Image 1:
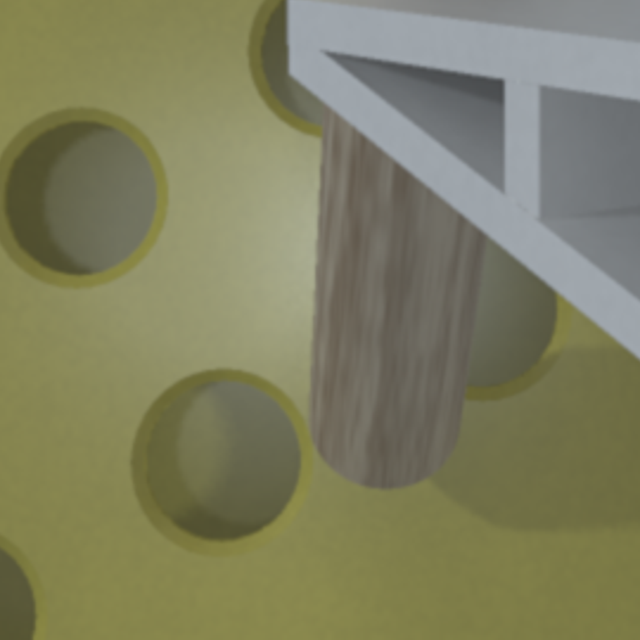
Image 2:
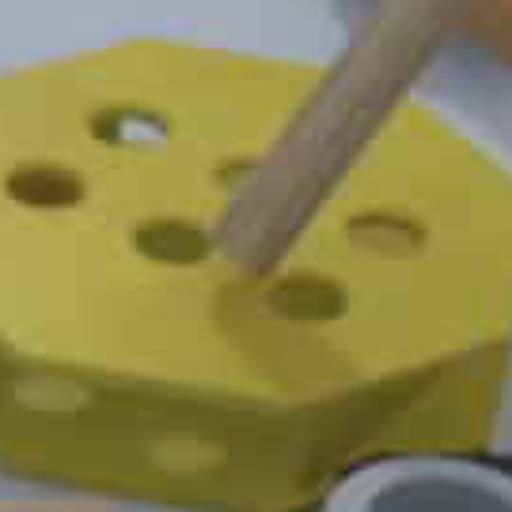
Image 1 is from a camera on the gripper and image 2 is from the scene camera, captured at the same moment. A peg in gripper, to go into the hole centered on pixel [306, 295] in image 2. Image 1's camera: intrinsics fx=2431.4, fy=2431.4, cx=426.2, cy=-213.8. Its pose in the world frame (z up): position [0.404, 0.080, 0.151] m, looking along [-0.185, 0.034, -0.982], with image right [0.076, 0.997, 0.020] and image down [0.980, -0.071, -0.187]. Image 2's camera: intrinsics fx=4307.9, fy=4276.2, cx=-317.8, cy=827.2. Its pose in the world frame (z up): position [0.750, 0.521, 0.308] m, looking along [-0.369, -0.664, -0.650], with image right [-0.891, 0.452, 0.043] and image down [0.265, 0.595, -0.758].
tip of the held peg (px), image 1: (384, 418)
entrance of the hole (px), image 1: (482, 308)
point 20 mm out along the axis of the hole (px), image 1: (494, 315)
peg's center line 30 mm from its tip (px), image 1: (405, 204)
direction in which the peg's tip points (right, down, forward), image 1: [-0.06, 0.67, 0.74]
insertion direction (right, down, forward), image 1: [-0.02, 0.19, 0.98]
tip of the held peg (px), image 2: (237, 254)
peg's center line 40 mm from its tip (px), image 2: (399, 38)
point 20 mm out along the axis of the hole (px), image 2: (324, 181)
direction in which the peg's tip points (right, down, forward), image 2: [-0.53, 0.74, 0.42]
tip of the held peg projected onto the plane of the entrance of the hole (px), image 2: (233, 278)
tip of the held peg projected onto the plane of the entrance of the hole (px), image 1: (384, 414)
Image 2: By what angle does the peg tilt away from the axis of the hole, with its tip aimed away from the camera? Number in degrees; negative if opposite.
-16.5
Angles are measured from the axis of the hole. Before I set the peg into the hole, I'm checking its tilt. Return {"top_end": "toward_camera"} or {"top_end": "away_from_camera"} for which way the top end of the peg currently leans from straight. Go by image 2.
{"top_end": "away_from_camera"}
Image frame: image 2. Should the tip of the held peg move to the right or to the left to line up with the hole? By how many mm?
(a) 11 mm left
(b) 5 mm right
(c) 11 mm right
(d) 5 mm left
c
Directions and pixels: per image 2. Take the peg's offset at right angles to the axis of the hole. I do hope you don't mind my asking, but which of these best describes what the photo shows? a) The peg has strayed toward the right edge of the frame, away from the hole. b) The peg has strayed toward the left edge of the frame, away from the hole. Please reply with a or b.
b
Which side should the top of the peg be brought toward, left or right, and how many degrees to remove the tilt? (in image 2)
Left, 27.3°
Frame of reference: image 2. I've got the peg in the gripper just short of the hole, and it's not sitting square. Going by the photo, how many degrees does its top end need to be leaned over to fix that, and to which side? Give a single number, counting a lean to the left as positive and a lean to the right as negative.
27.3°
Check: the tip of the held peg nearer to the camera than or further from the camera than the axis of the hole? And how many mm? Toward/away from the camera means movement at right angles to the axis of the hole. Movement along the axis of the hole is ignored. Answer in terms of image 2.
further, 2 mm
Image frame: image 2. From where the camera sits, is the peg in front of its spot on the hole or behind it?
behind
